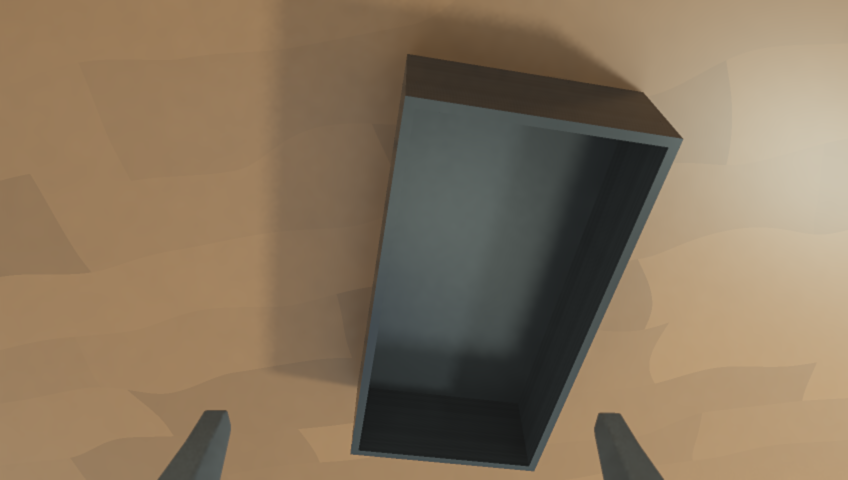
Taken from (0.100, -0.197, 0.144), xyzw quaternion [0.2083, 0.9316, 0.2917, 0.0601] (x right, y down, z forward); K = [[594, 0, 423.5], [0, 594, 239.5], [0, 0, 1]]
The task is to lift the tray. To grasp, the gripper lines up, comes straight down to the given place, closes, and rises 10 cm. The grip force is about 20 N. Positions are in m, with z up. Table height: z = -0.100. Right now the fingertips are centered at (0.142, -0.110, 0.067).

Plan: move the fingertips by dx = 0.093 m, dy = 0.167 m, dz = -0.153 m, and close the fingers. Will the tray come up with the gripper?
No
